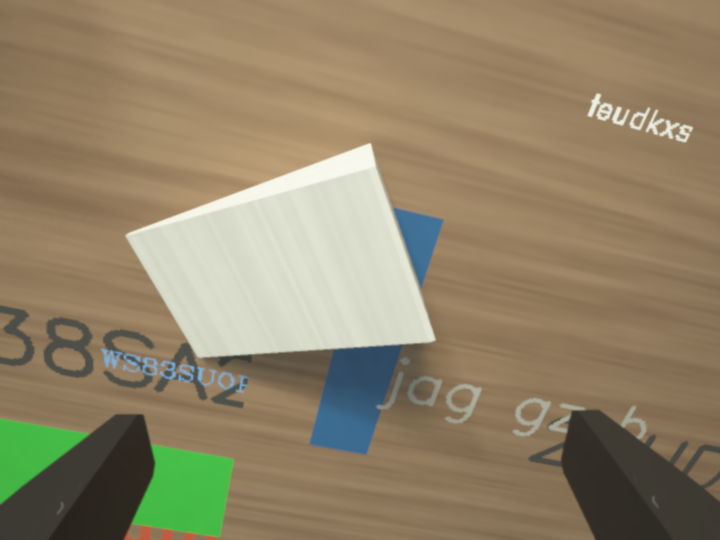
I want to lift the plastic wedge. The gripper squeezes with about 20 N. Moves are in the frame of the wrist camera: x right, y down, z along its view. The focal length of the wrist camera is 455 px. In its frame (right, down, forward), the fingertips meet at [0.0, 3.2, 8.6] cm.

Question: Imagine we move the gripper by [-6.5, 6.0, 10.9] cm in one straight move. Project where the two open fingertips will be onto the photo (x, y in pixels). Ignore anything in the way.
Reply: [114, 485] and [299, 483]

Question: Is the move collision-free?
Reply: Yes

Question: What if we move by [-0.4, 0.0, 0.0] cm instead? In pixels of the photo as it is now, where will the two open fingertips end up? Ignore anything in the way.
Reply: [126, 439] and [542, 435]

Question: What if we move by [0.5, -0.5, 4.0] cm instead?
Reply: [234, 368] and [519, 366]

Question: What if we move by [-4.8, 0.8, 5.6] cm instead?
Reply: [76, 398] and [330, 395]
